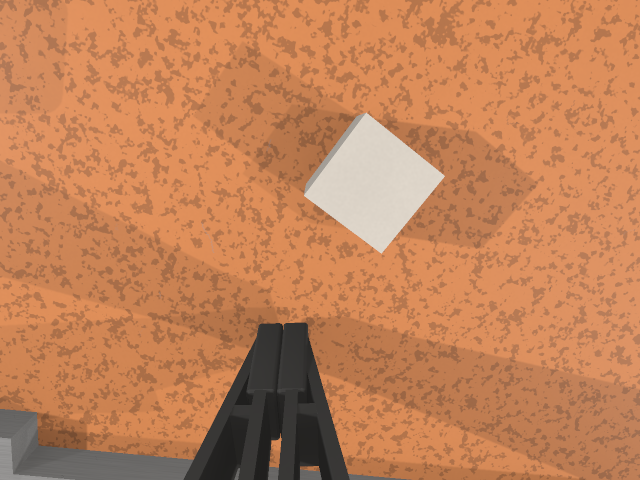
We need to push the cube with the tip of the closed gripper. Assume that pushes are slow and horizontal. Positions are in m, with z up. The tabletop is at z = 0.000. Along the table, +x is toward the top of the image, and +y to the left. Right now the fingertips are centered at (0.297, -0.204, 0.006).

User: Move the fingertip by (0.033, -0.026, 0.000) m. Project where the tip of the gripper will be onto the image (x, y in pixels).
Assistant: (384, 227)

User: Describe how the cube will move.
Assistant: It slides, and turns counterclockwise by about 35° (seen from above).
